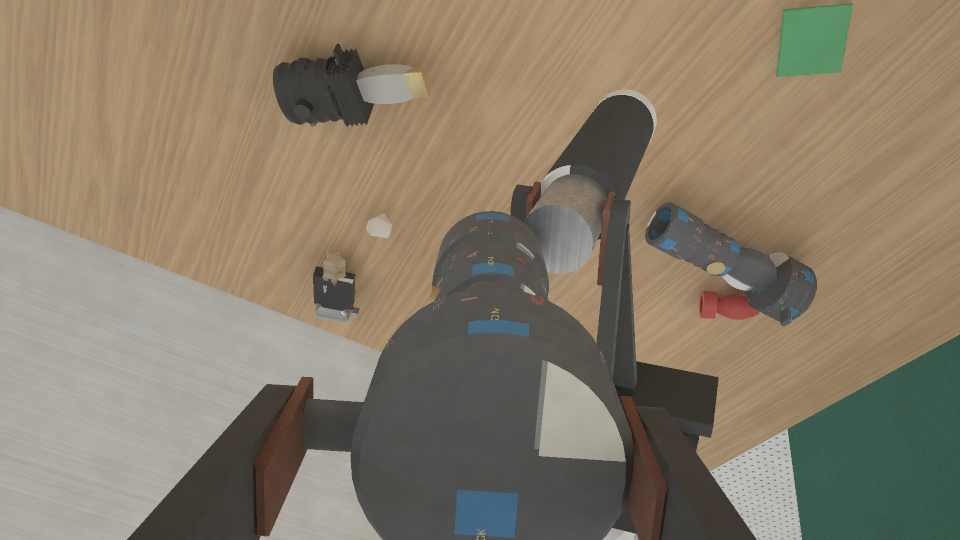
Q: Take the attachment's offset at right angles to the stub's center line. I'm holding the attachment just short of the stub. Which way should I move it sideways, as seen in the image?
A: Right.
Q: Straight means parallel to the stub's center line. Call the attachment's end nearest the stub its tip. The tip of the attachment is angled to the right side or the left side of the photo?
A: It is angled to the left side.
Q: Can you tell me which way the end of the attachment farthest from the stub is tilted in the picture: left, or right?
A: Right
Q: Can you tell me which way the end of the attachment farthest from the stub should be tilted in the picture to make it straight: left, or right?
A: Left
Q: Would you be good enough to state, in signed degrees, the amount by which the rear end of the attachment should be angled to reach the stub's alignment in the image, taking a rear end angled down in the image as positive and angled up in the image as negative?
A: +10°
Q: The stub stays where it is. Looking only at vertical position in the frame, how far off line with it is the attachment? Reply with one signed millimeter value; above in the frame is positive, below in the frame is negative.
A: -5 mm
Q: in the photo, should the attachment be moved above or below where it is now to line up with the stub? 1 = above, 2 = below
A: 1
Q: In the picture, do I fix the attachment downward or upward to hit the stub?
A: Fix it upward in the picture.
